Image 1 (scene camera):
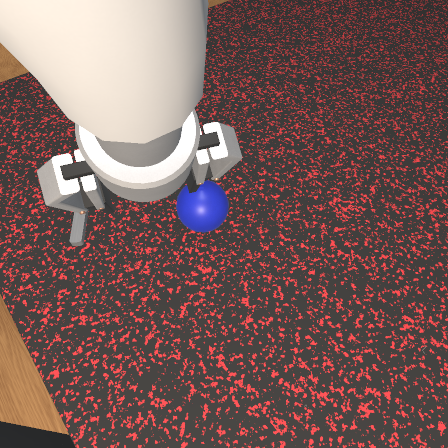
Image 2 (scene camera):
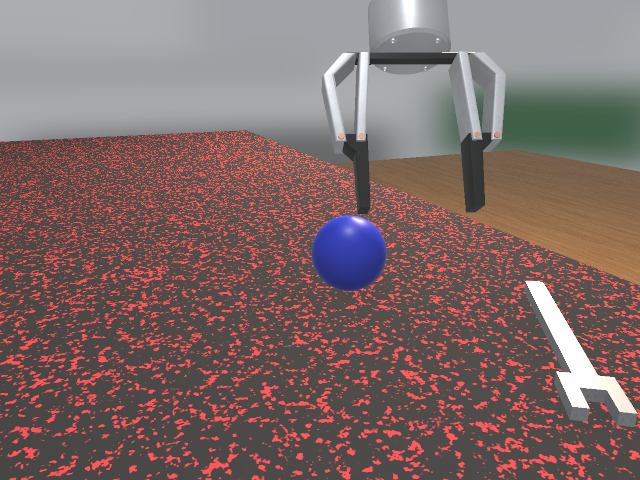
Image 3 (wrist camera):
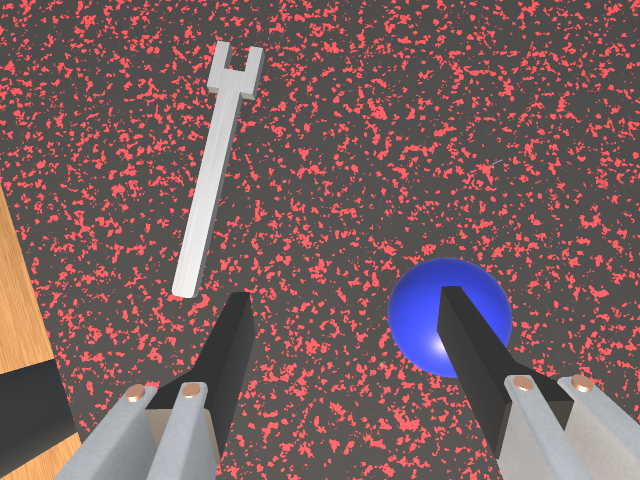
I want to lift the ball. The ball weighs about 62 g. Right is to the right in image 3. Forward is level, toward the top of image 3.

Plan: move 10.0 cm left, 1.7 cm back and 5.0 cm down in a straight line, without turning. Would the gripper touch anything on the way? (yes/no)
no
